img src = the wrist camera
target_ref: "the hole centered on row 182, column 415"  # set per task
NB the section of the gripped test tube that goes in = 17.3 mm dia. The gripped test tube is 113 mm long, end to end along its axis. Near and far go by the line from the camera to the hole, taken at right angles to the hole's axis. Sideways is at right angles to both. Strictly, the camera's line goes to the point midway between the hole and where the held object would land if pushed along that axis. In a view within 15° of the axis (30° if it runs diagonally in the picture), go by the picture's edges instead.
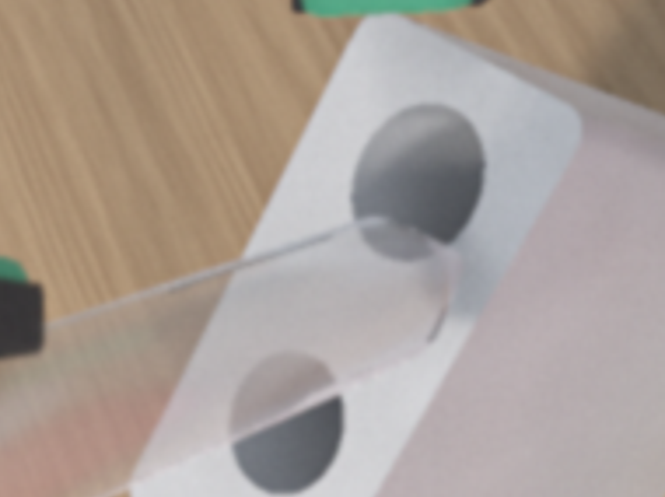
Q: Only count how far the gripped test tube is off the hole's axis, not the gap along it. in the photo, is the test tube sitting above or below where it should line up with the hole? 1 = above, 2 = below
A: 2
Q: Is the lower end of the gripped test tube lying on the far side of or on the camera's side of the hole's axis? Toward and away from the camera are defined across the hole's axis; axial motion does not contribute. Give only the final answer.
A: camera's side
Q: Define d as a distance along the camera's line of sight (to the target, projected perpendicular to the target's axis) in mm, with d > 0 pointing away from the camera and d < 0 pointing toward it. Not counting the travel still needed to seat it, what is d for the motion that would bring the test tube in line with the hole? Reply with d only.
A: 10
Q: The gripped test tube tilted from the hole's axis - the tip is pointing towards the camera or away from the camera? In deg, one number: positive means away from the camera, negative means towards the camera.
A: 9
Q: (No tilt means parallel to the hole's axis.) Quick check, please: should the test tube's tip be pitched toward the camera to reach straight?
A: Yes
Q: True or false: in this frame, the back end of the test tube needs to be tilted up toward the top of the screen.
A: True
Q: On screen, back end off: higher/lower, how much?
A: Lower, 17°
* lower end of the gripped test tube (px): (447, 266)
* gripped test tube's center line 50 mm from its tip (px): (194, 365)
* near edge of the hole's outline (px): (481, 197)
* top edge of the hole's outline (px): (439, 103)
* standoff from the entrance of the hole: 2 mm
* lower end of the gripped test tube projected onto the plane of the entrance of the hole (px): (458, 268)
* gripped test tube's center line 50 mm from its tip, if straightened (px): (164, 204)
